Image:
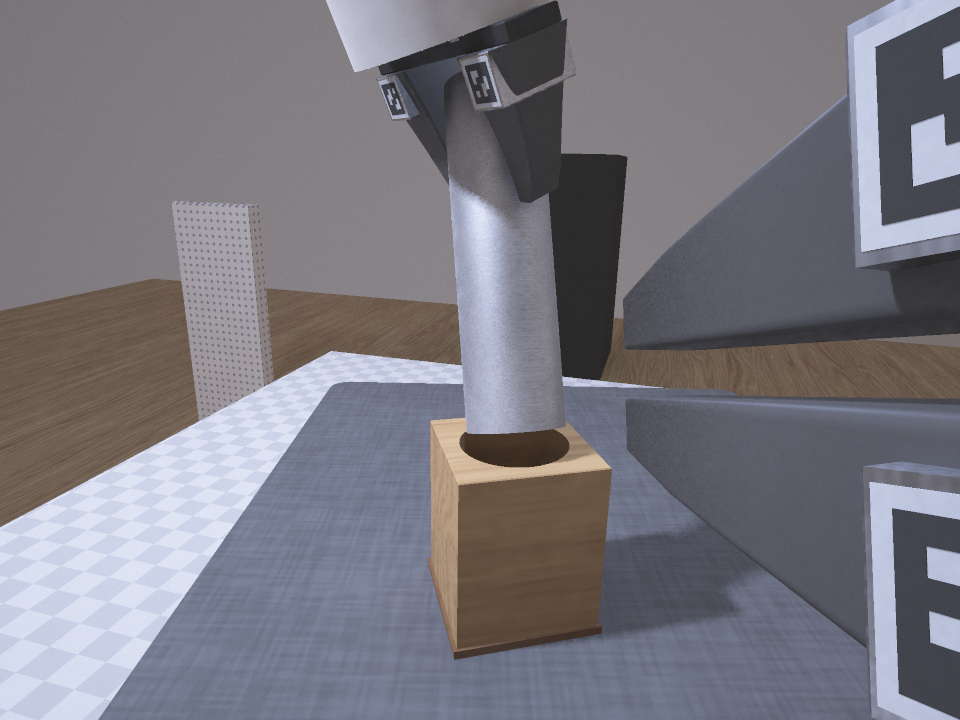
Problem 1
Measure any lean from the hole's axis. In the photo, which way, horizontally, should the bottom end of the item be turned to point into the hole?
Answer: Left

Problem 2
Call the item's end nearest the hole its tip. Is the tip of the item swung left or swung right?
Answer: It's swung right.

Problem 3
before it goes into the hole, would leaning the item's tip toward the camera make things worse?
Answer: yes

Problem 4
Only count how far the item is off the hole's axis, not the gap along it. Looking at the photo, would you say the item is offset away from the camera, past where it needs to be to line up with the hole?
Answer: No

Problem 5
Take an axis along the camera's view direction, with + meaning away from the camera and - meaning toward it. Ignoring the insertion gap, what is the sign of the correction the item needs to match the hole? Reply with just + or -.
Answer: +

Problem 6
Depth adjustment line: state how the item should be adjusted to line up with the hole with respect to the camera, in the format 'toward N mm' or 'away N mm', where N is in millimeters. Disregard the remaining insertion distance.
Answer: away 1.6 mm
